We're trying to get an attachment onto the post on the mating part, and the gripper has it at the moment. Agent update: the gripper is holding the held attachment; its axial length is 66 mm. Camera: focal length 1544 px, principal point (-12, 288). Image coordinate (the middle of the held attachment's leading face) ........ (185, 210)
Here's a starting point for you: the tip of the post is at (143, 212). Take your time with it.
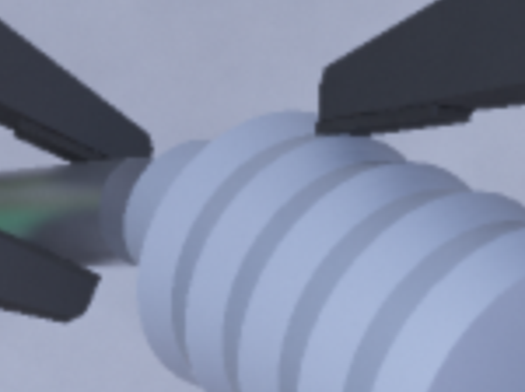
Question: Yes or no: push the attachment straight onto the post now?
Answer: No. Swing the attachment's back end 21.0 deg up in the image and 3.6 deg away from the camera, pivoting on its leading end. Shift the attachment 3 mm away from the camera. Then guide it straight on.

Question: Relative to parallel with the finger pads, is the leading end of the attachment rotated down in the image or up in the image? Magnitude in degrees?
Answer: up, 21.3 deg

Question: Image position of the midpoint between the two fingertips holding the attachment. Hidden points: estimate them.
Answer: (323, 330)

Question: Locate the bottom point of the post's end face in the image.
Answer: (145, 267)

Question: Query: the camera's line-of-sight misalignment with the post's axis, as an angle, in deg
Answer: 38.4 deg

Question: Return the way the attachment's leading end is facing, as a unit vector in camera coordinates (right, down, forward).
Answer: [-0.47, -0.37, 0.80]

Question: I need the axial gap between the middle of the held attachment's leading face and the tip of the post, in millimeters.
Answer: 13 mm

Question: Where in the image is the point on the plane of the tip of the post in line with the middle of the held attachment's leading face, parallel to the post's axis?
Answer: (128, 212)
